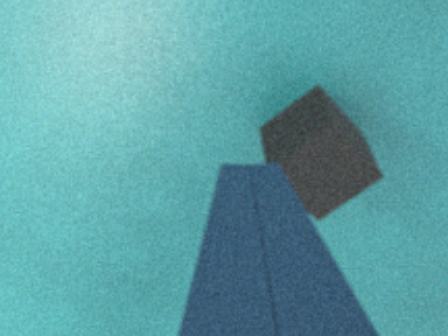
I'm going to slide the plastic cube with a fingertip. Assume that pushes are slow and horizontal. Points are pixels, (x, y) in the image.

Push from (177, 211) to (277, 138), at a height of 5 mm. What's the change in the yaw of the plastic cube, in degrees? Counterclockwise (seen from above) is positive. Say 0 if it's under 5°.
-36
